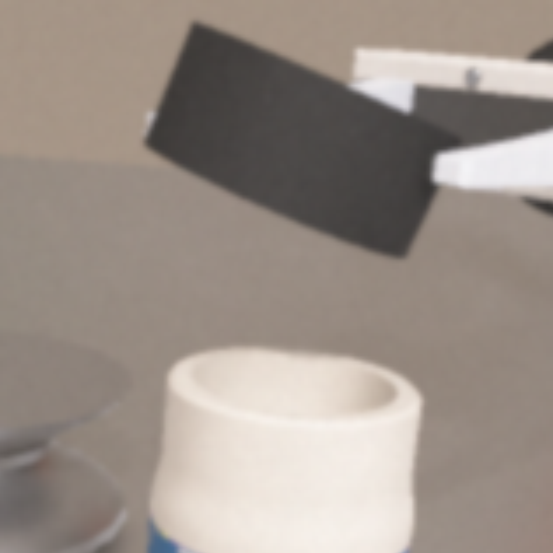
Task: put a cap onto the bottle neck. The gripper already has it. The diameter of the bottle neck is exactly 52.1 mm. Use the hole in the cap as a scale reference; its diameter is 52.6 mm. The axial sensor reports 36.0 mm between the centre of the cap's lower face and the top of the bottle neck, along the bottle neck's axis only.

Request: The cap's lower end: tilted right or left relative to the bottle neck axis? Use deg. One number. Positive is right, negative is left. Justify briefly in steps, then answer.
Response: Lower end at (274, 199)
20 mm back along its center line: (316, 105)
If it were straight, that would be at (284, 97)
The difference has a component of 32.7 px right
At about 5.11 px/mm, that's 32.7 / 5.11 = 6.4 mm
Its top leans asin(6.4 / 20) = 19° that way, so its lower end points left
Final answer: -19
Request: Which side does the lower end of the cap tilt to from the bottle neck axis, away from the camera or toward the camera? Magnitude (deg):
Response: Toward, 4 degrees
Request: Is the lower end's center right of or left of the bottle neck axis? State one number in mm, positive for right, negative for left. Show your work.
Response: Lower end at (274, 199), bottle neck at (294, 381)
Gap along the axis ≈ 36.0 mm
Pushed straight on, it lands at (258, 371)
Its miss has a component of 36.4 px left
Scale that way ≈ 4.82 px/mm
Offset = 36.4 / 4.82 = 7.6 mm
Final answer: -7.6
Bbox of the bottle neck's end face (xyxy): [173, 348, 416, 421]
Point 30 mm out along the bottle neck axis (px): (309, 236)
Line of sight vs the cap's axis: 86 degrees
